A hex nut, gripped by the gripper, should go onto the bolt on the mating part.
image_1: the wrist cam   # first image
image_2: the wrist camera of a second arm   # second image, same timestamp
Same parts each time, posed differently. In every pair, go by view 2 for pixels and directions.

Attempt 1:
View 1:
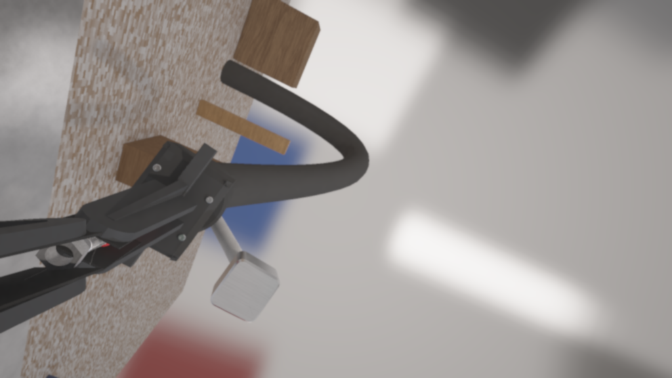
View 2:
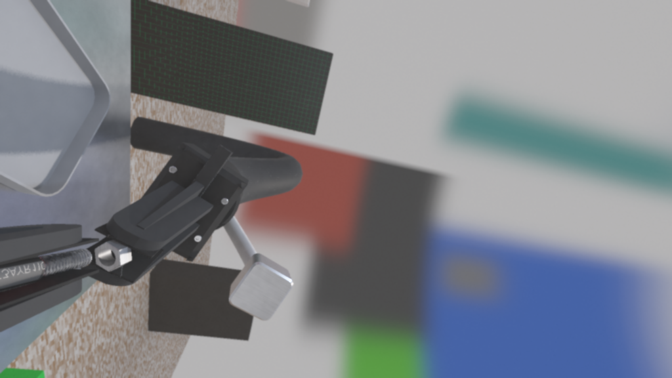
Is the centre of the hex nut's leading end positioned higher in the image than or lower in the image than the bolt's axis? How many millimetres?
1.6 mm lower
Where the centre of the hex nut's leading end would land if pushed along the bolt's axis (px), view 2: (83, 262)

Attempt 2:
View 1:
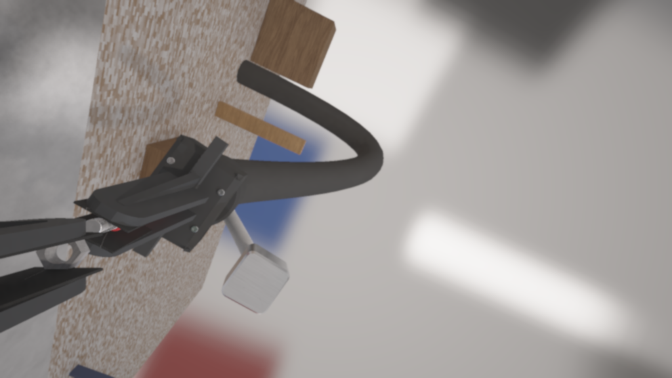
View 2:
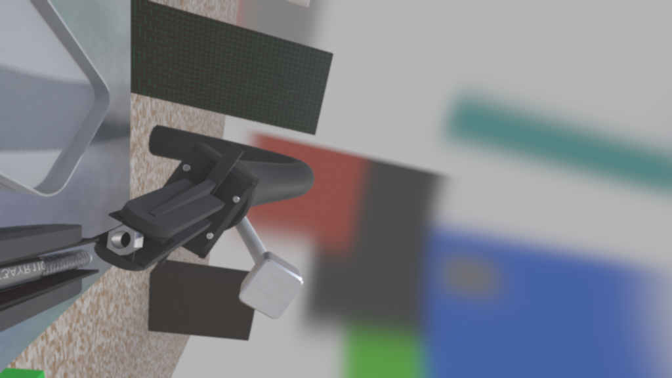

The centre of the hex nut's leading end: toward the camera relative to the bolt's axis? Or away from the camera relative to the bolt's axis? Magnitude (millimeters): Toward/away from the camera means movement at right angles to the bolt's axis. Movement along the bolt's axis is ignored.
3.7 mm toward

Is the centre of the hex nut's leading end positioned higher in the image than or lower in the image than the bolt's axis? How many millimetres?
3.7 mm higher
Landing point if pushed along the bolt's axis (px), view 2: (93, 244)
